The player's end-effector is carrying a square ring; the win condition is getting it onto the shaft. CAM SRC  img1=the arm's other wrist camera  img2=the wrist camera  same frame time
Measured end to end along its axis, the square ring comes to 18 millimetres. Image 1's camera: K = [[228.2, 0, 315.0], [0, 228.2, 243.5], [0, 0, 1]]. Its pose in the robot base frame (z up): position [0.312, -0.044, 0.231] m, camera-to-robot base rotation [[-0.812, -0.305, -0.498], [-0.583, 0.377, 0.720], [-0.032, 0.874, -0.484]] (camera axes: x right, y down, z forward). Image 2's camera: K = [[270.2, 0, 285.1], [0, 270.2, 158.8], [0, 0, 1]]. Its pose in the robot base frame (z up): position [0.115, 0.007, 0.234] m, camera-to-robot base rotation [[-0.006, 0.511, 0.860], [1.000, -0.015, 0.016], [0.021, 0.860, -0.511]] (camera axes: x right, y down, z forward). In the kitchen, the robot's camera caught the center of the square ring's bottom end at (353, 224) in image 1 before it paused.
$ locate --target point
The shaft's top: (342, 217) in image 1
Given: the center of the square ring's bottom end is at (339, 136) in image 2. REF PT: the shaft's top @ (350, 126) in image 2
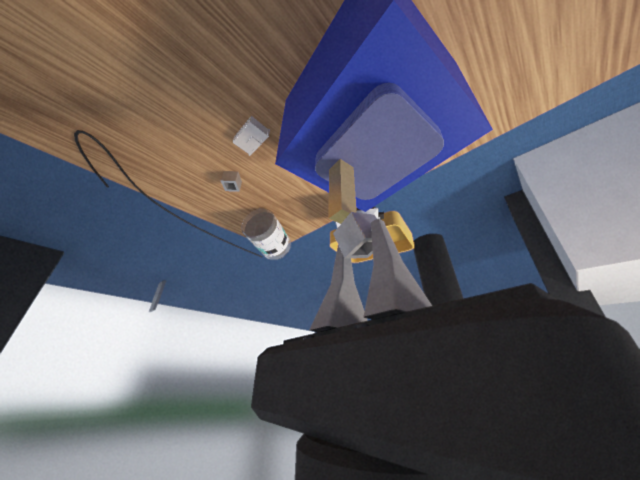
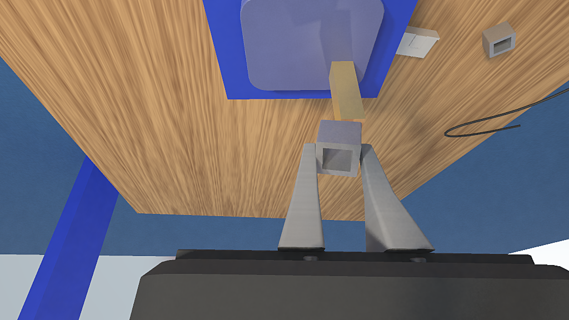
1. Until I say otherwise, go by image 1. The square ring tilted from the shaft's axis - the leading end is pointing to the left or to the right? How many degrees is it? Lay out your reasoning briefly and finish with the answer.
Leading end at (353, 224)
10 mm back along its center line: (360, 237)
If it were straight, that would be at (354, 238)
The difference has a component of 6.2 px to the right
At about 1.74 px/mm, that's 6.2 / 1.74 = 3.6 mm
Its back end leans asin(3.6 / 10) = 21° that way, so its leading end points to the left
Answer: Left, 21 degrees
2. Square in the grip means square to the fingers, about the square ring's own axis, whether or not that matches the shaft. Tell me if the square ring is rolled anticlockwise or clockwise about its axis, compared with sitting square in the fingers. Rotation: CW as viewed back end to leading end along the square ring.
Anticlockwise
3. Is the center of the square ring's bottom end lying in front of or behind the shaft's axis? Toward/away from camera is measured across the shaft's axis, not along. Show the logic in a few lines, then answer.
Image 1: leading end at (353, 224), shaft at (342, 217)
Image 2: leading end at (339, 136), shaft at (350, 126)
Let g be the gap along the axis, d the offset away from image 1's camera, and s the offset to the right in image 1
s ≈ 6.6 mm
In image 1 it looks 4.1 mm out along the axis: 0.81 g + 0.58 d - 0.02 s = 4.1
In image 2 it looks -6.4 mm across the axis (right is positive): 0.9 d - 0.44 s = -6.4
Solving: g = 8.0 mm, d = -3.9 mm
Answer: In front
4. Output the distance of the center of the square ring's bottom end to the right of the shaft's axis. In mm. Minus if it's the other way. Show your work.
Leading end at (353, 224), shaft at (342, 217)
Gap along the axis ≈ 8.0 mm
Pushed straight on, it lands at (353, 213)
Its miss has a component of 10.6 px to the right
Scale that way ≈ 1.6 px/mm
Offset = 10.6 / 1.6 = 6.6 mm
Answer: 6.6
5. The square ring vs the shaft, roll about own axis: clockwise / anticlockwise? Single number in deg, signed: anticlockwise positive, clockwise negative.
6
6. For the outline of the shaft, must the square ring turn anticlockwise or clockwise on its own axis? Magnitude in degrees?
Clockwise, 6 degrees
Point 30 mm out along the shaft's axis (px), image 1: (344, 260)
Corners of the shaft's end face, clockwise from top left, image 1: (328, 218), (341, 209), (356, 216), (343, 225)
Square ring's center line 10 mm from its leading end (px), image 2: (338, 149)
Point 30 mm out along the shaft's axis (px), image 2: (359, 176)
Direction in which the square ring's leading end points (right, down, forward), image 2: [0.21, -0.66, 0.72]
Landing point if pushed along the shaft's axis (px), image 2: (337, 124)
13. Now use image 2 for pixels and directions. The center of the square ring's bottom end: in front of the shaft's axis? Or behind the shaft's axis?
In front
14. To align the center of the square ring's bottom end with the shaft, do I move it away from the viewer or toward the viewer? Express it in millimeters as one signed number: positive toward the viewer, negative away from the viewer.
-4.1
